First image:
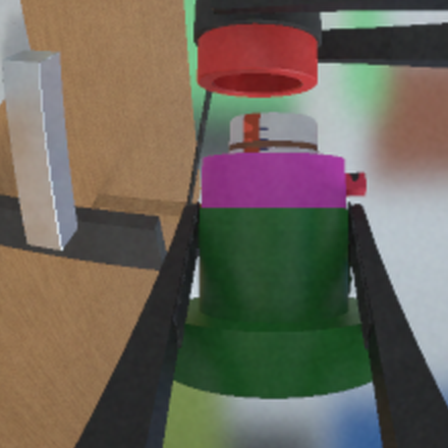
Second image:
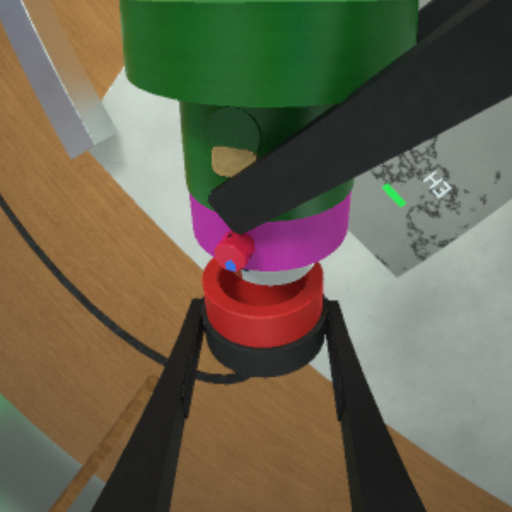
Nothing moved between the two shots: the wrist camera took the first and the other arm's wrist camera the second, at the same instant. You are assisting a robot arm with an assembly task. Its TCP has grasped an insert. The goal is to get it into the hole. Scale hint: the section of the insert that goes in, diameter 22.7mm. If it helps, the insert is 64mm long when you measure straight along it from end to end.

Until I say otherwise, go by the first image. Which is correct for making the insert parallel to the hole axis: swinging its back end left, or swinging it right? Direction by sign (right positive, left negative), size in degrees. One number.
0
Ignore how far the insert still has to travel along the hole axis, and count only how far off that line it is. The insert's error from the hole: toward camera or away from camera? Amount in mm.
Toward camera, 4.2 mm.
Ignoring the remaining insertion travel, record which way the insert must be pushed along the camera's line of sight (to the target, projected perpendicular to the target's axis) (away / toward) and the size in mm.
Away, 4.2 mm
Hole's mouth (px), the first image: [257, 84]
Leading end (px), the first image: [273, 120]
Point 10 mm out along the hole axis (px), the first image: [257, 121]
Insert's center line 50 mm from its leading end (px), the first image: [274, 313]
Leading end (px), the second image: [270, 256]
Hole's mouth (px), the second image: [262, 274]
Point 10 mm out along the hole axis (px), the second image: [261, 245]
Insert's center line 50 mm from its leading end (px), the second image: [269, 54]
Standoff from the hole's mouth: 10.7 mm
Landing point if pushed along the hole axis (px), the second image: [271, 287]
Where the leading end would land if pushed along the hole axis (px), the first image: [273, 81]
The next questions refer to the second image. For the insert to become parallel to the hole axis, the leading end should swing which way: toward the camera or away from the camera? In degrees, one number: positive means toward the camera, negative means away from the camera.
0
